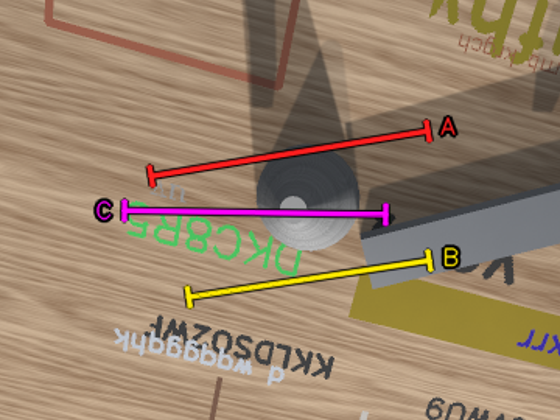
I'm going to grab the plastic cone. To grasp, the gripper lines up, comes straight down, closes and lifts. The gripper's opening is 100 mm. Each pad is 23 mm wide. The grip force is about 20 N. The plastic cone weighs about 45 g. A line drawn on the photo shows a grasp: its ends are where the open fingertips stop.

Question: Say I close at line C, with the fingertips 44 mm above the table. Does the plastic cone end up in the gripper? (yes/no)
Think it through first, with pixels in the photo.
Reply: Open fingertips: [124, 210] and [385, 214]
Way in: clear.
The fingers overlap it by 24 mm from their tips.
Width at the pads: 22 mm
Once gripped, the pads press on it about 15° from head-on.
Weight: about 45 g
Center of mass: [304, 201], 1 mm horizontally from the middle of where it's gripped
The pads can hold that.
Answer: yes
